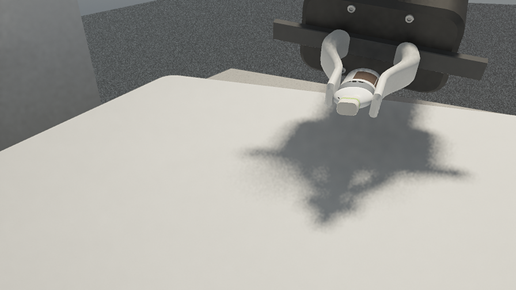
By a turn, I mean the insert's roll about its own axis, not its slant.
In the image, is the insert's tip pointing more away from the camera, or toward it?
toward
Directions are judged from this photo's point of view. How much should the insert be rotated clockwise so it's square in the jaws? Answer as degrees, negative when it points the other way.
9
